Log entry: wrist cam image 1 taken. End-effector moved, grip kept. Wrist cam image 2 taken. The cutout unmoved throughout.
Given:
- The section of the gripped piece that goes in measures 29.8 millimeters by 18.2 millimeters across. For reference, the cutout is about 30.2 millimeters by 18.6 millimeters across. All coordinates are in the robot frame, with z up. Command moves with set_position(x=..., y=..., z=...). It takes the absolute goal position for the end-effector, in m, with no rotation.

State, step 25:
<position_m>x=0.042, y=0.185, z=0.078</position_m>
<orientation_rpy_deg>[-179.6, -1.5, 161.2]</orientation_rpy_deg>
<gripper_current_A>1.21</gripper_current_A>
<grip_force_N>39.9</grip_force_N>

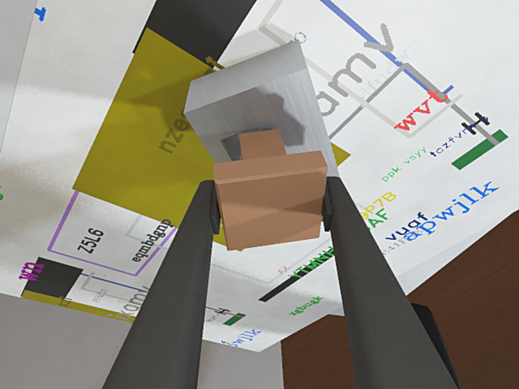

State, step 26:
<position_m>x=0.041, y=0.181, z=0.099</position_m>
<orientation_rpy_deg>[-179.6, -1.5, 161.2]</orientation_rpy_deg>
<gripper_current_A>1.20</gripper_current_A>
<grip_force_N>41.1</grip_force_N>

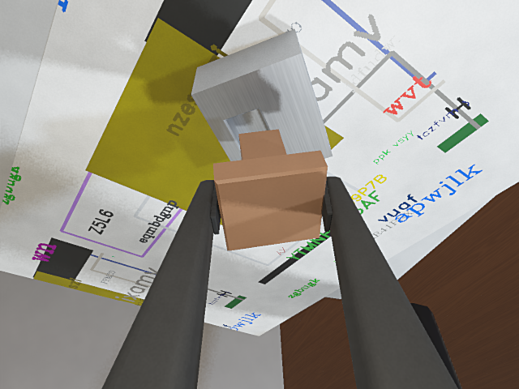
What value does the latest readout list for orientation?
[-179.6, -1.5, 161.2]

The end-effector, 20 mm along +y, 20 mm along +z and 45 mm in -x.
set_position(x=-0.004, y=0.201, z=0.119)

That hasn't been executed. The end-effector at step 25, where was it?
x=0.042, y=0.185, z=0.078
